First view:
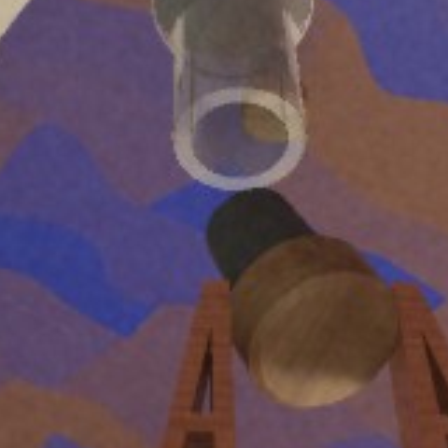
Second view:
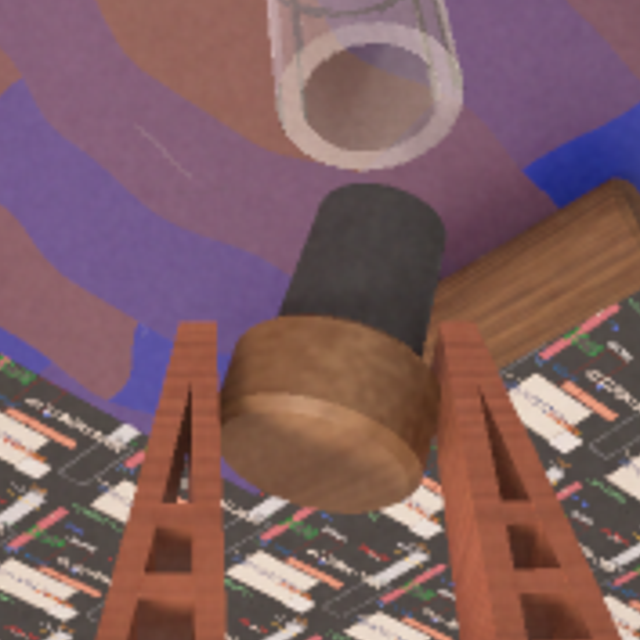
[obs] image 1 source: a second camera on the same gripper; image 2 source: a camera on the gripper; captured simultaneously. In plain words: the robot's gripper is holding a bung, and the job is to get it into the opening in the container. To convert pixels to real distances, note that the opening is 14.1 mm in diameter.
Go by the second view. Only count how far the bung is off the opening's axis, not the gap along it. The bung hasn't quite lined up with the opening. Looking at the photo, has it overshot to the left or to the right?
It has overshot to the left.
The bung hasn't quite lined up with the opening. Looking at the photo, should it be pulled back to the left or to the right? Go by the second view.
It should be pulled back to the right.
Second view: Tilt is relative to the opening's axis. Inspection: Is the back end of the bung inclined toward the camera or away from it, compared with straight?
The back end is inclined 7.5° away from the camera.
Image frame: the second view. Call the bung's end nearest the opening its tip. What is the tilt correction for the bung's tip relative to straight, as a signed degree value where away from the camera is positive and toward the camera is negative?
+7.5°
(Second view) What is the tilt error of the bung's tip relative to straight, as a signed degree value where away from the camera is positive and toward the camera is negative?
-7.5°
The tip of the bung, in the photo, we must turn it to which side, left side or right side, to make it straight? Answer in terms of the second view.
left
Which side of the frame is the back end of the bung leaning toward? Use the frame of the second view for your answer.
Left
